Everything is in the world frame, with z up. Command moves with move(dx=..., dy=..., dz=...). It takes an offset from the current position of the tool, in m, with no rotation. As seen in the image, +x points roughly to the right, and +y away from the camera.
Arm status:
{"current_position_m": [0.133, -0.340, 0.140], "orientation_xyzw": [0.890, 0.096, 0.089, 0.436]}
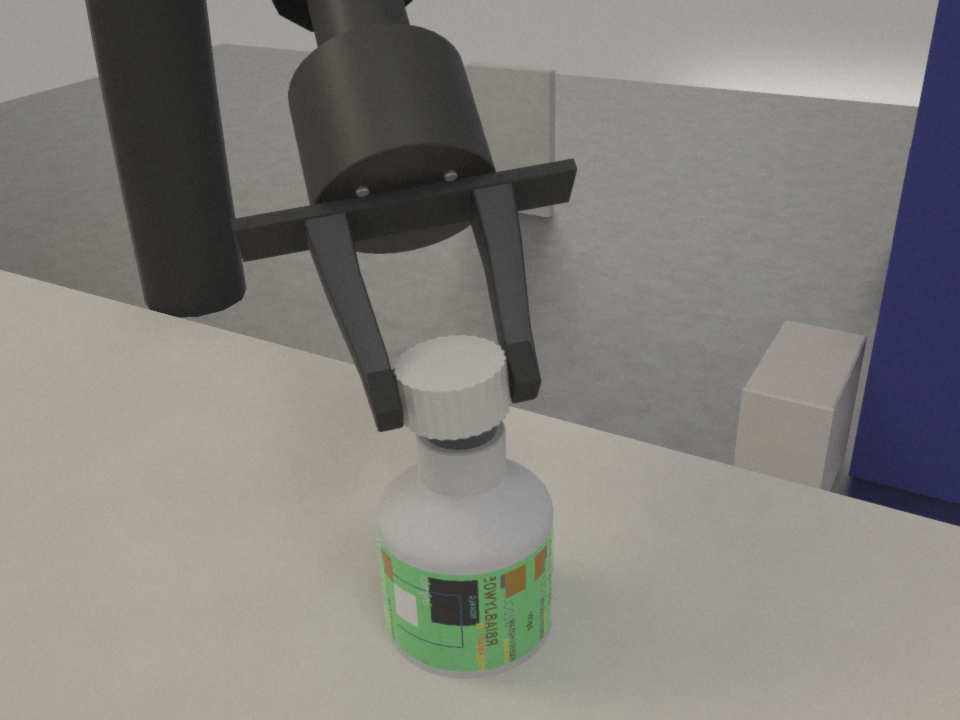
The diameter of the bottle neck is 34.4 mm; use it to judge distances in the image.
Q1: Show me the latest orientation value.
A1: [0.890, 0.096, 0.089, 0.436]

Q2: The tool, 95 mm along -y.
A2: move(dx=0.000, dy=-0.095, dz=0.000)

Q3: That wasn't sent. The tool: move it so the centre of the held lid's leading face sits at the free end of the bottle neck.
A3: move(dx=0.001, dy=0.006, dz=-0.013)
